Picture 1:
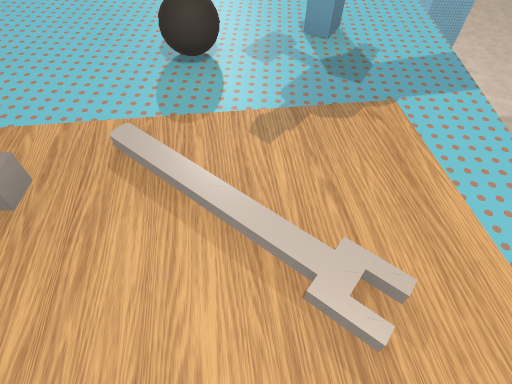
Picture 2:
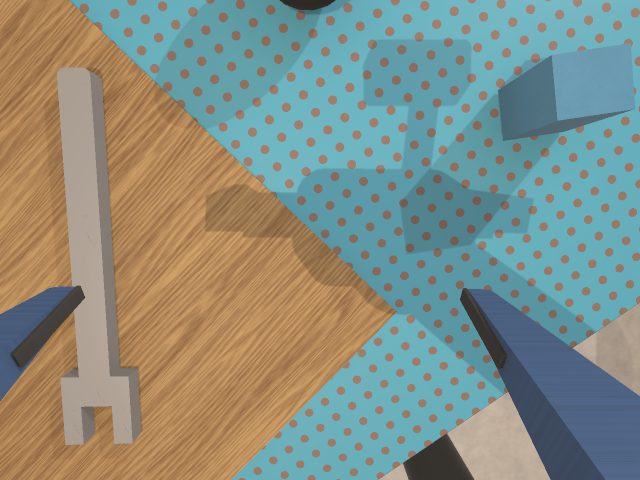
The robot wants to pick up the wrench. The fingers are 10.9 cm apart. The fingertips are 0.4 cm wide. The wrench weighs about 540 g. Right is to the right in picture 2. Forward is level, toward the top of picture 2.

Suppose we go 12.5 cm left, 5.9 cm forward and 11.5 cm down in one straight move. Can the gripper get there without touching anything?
Yes.
